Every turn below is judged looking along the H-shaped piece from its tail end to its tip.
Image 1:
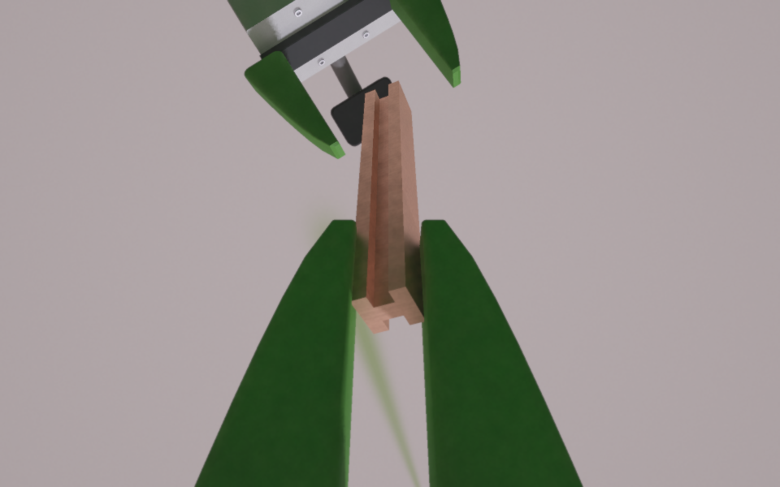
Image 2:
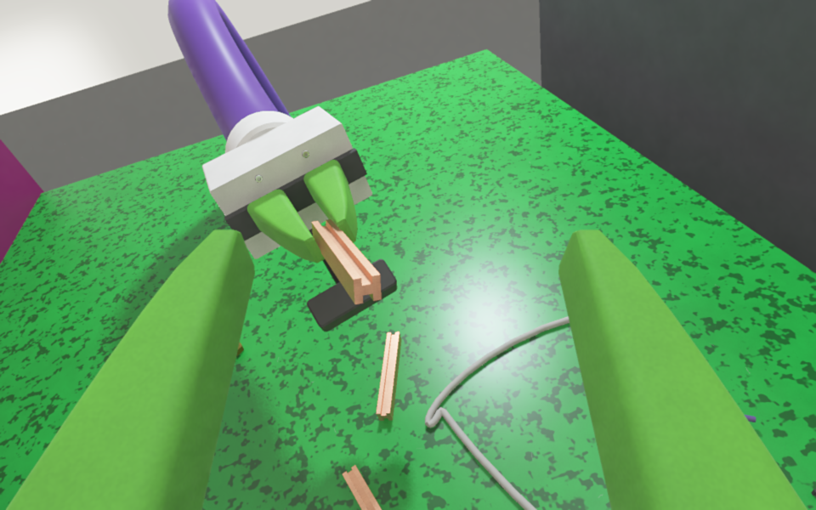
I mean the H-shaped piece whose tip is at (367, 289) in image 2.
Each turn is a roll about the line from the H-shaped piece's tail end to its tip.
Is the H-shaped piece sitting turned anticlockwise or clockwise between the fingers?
Anticlockwise
